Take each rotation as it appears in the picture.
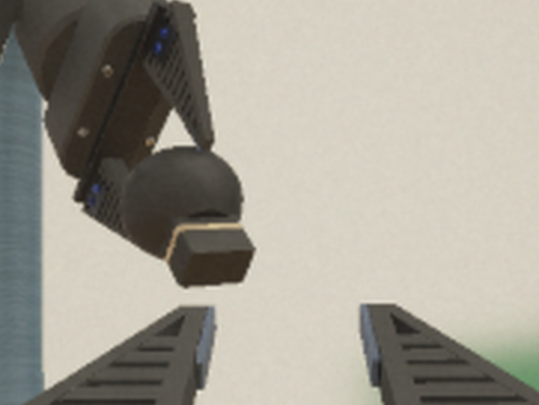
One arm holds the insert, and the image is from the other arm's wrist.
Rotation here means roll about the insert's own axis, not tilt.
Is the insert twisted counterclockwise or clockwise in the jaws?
counterclockwise
